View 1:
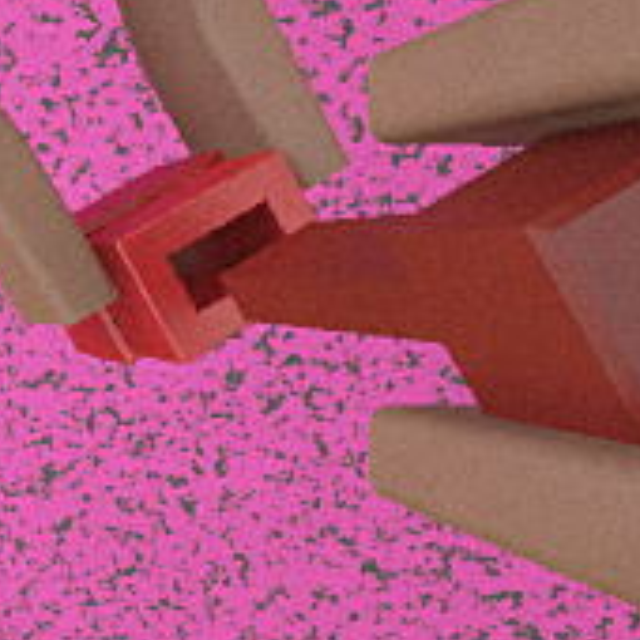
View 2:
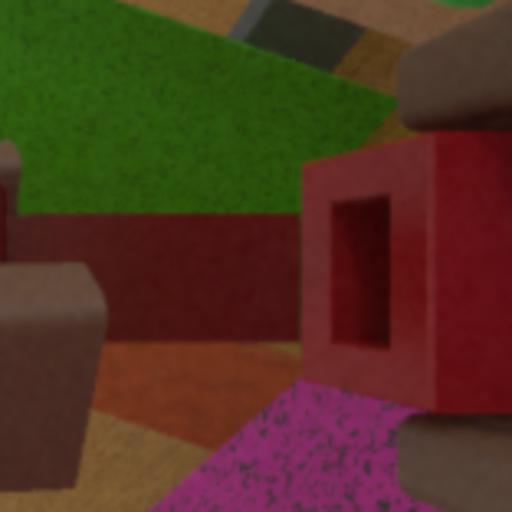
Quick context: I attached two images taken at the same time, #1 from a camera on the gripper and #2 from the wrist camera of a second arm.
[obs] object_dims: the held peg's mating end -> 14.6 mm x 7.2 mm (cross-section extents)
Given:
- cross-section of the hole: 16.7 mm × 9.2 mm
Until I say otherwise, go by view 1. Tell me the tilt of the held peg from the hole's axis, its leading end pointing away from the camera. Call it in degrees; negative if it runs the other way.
0.2

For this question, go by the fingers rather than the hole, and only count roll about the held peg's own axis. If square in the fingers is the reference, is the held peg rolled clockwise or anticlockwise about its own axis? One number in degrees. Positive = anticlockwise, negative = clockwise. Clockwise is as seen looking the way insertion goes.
30.7

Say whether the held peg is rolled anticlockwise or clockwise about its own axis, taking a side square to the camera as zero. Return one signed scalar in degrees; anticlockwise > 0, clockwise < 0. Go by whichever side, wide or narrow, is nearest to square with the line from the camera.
31.2

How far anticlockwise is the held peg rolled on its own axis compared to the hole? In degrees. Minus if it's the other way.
0.9

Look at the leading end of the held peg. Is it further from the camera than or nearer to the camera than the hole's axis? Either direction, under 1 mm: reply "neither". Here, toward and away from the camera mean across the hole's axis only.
further
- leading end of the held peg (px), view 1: (278, 271)
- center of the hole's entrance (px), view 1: (233, 256)
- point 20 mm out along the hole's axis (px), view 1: (335, 255)
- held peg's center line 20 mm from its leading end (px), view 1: (398, 272)
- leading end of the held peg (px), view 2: (280, 278)
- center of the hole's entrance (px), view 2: (357, 272)
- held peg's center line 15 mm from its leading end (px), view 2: (150, 278)
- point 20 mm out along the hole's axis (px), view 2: (176, 272)
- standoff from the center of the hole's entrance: 6.8 mm
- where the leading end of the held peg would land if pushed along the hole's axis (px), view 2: (340, 278)
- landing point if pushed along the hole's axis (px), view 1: (246, 270)

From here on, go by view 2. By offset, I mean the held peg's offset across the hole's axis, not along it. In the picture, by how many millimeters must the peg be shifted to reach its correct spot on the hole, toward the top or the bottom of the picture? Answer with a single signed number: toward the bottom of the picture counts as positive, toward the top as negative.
-0.7 mm

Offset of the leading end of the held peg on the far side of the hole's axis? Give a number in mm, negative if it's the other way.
2.8

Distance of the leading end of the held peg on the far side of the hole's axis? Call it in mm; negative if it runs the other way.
2.8
